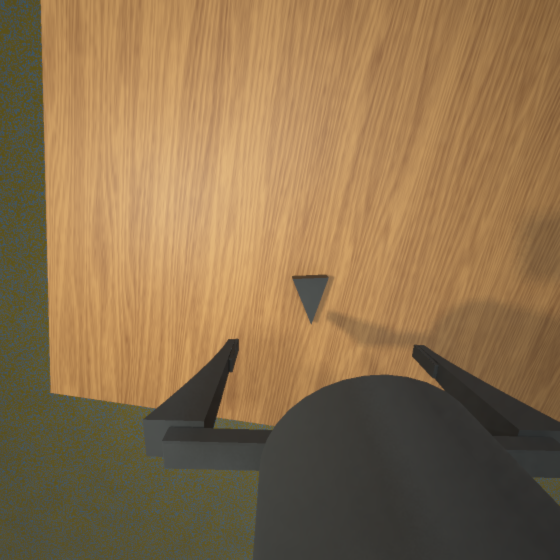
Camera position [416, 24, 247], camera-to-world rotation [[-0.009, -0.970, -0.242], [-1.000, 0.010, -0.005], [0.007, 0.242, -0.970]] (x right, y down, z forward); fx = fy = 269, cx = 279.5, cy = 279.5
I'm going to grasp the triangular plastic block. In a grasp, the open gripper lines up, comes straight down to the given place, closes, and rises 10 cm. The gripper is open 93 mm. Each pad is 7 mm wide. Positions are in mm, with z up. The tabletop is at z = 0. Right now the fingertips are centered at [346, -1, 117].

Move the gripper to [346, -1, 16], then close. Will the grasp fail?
Yes.

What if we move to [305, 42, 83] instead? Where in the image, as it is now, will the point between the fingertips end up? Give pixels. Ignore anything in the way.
[254, 377]

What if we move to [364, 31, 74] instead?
[269, 292]

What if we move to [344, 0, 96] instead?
[318, 334]

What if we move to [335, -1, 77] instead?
[315, 332]
